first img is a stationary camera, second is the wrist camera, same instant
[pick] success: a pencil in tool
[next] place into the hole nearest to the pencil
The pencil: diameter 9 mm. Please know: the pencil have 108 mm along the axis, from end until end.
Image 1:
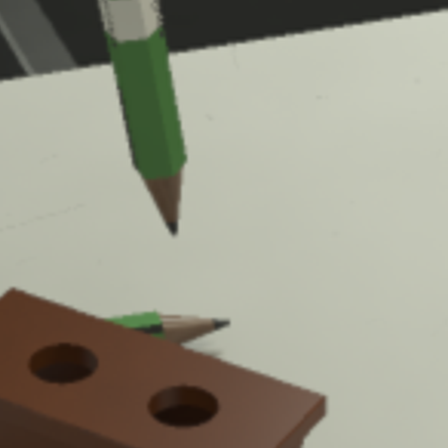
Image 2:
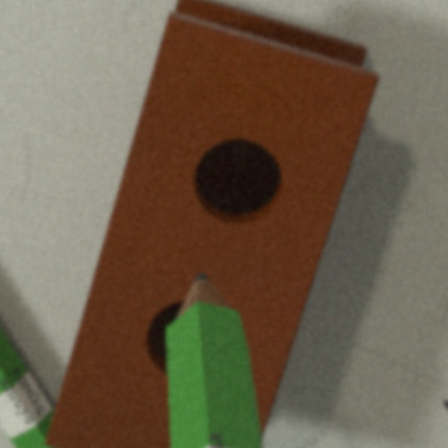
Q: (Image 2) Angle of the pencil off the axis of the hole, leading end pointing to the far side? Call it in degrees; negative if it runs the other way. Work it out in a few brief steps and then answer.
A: If it were straight, the pencil would be seen about 20° from end-on
It's seen about 27° from end-on
Its back end leans 27 - 20 = 7° to the far side, so its leading end points to the near side
Answer: -7

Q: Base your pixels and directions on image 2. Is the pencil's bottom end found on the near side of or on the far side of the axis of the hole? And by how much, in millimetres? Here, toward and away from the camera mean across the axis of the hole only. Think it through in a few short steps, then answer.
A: Image 2: leading end at (201, 275), hole at (238, 181)
Image 1: leading end at (174, 235), hole at (183, 406)
Let g be the gap along the axis, d the offset away from image 2's camera, and s the offset to the right in image 2
s ≈ -3.3 mm
In image 2 it looks 11.2 mm out along the axis: 0.27 g + 0.96 d + 0.03 s = 11.2
In image 1 it looks 28.4 mm out along the axis: 0.81 g + 0.22 d - 0.55 s = 28.4
Solving: g = 32.1 mm, d = 2.7 mm
Answer: 2.7 mm to the far side

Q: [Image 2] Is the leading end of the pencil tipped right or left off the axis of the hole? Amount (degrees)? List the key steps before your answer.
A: Leading end at (201, 275)
30 mm back along its center line: (215, 422)
If it were straight, that would be at (185, 385)
The difference has a component of 33.9 px right
At about 10.64 px/mm, that's 33.9 / 10.64 = 3.2 mm
Its back end leans asin(3.2 / 30) = 6° that way, so its leading end points left
Answer: 6° left

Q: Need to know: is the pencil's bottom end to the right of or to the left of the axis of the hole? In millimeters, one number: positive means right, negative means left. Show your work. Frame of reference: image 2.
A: Leading end at (201, 275), hole at (238, 181)
Gap along the axis ≈ 32.2 mm
Pushed straight in, it lands at (212, 197)
Its miss has a component of 23.2 px left
Scale that way ≈ 7.11 px/mm
Offset = 23.2 / 7.11 = 3.3 mm
Answer: -3.3
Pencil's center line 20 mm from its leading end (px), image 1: (154, 134)
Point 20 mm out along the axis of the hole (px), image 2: (234, 224)
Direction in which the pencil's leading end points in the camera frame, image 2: [-0.08, -0.32, 0.94]
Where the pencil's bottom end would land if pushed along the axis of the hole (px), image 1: (175, 392)
